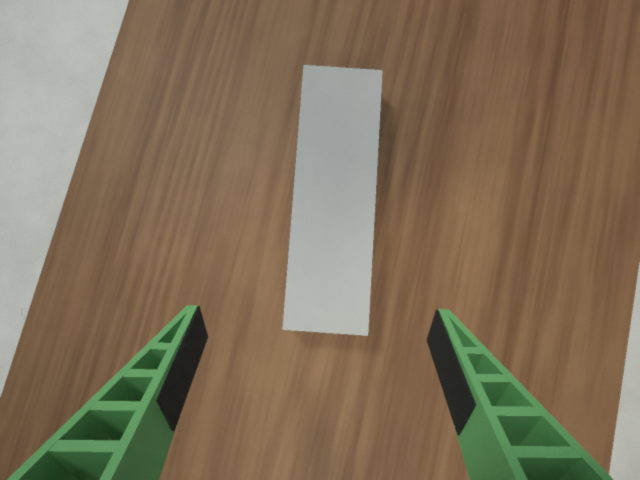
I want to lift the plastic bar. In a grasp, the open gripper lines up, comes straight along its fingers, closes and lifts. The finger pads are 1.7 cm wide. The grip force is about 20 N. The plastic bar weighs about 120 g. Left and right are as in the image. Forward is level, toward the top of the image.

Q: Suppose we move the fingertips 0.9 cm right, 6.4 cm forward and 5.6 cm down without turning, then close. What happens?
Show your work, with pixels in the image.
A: Open fingertips: [259, 191] and [408, 193]
Their height above the table: 1.2 cm
Way in: clear.
The fingers overlap it by 1.9 cm from their tips.
Width at the pads: 4.5 cm
Once gripped, the pads press on it head-on.
Weight: about 120 g
Center of mass: [333, 199]
The pads can hold that.
Answer: It's held firmly, and lifts cleanly.

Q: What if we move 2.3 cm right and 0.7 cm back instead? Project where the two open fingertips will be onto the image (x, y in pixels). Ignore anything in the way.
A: [265, 340] and [492, 343]

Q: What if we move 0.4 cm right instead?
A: [216, 321] and [442, 325]

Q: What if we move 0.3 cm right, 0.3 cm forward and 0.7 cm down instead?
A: [218, 310] and [431, 313]

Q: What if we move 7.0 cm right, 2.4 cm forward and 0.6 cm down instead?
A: [385, 258] and [595, 261]

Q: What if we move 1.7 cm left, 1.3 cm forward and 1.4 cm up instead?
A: [141, 287] and [394, 291]
